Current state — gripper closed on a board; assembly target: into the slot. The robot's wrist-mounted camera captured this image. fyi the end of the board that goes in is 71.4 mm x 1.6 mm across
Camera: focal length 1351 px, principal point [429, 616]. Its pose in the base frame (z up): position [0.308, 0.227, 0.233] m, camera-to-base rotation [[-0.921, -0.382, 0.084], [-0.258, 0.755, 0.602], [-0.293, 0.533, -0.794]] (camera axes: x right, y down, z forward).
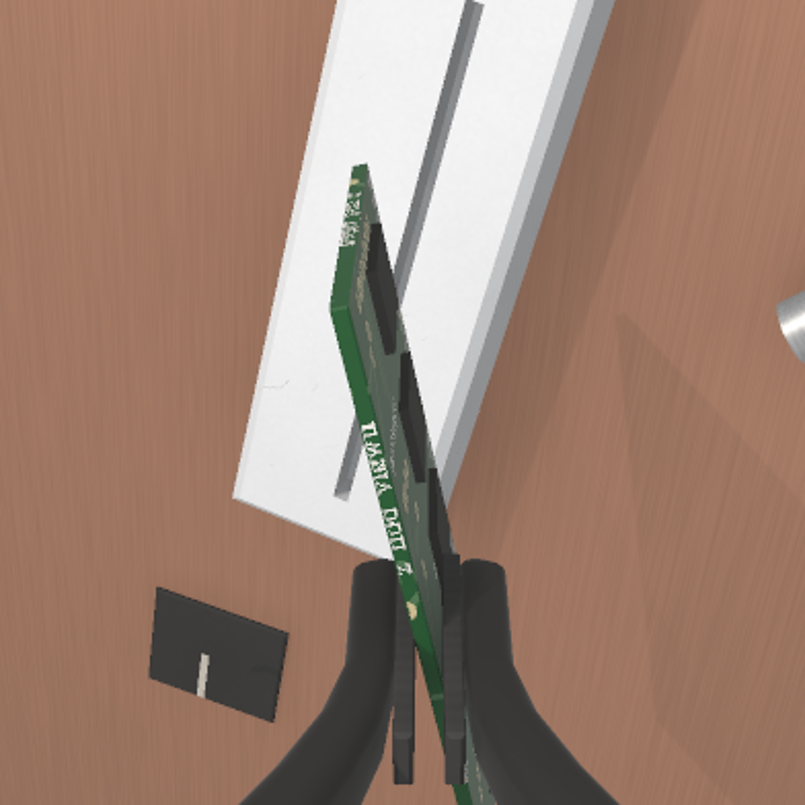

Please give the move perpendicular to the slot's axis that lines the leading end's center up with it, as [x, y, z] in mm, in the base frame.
[15.2, -7.5, 0.0]
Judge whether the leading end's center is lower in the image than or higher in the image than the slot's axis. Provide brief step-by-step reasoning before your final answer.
Leading end at [428, 462], slot at [399, 280]
Gap along the axis ≈ 28.0 mm
Pushed straight in, it lands at [489, 371]
Its miss has a component of 80.2 px down in the image
Scale that way ≈ 7.08 px/mm
Offset = 80.2 / 7.08 = 11.3 mm
So: lower
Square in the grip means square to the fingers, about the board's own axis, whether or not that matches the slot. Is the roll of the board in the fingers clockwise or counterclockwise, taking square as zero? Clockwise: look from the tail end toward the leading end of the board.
counterclockwise
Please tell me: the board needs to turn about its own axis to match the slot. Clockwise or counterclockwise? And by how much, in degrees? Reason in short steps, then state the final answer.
Across its leading end, its midline runs from [422, 463] to [435, 461]
Matched to the slot, that would run from [422, 461] to [435, 464]
So it's rolled about 27° counterclockwise
So: clockwise, 27°
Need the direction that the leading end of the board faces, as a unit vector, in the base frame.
[0.28, 0.07, -0.96]
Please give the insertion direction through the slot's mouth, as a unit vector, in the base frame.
[0.00, 0.00, -1.00]
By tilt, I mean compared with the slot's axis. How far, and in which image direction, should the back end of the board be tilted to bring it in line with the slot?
17° to the left
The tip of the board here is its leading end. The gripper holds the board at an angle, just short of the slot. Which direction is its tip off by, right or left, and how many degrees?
Left, 17 degrees
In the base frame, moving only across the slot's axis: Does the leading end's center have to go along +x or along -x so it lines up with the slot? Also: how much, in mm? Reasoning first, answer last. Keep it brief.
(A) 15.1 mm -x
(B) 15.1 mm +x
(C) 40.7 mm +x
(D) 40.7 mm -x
Move right ≈ -12.6 mm, along [-0.96, -0.27, 0.00]
Move down in the image ≈ -11.3 mm, along [-0.27, 0.96, 0.00]
x: -12.6 × -0.96 + -11.3 × -0.27 = 15.1 mm
So: B
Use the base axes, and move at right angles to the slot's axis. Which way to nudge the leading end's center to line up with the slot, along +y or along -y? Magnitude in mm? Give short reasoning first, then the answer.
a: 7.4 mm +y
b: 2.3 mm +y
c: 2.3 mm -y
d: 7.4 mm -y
Move right ≈ -12.6 mm, along [-0.96, -0.27, 0.00]
Move down in the image ≈ -11.3 mm, along [-0.27, 0.96, 0.00]
y: -12.6 × -0.27 + -11.3 × 0.96 = -7.4 mm
So: d
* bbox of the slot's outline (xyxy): [334, 4, 482, 498]
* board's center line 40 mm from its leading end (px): [428, 660]
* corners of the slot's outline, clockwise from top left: [464, 4], [482, 11], [348, 498], [334, 492]
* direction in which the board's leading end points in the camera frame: [0.00, -0.56, 0.83]
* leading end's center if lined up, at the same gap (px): [325, 361]
